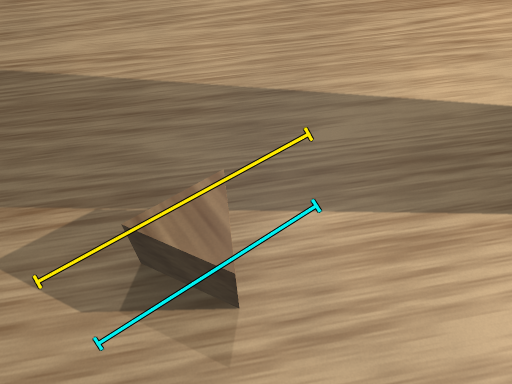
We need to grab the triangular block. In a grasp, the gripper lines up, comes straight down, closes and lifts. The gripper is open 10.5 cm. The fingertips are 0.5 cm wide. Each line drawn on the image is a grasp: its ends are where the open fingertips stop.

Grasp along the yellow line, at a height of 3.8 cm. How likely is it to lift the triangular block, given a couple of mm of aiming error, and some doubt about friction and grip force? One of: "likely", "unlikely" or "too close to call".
unlikely
